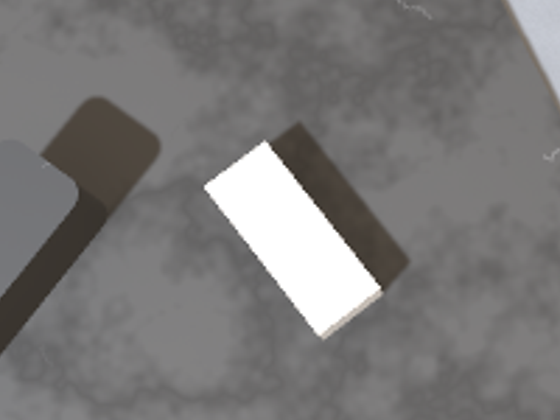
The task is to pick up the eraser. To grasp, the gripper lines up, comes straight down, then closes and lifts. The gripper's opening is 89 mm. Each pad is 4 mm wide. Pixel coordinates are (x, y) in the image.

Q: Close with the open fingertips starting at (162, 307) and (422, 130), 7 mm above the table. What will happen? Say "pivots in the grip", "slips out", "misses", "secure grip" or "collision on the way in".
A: secure grip
